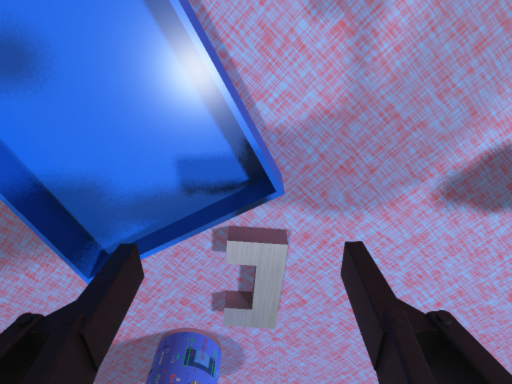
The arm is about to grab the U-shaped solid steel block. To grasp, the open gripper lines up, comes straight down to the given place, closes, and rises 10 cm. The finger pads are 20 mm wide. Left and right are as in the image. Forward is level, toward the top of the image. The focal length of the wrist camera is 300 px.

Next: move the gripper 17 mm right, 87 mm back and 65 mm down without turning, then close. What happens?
The fingers miss it, and close on air.
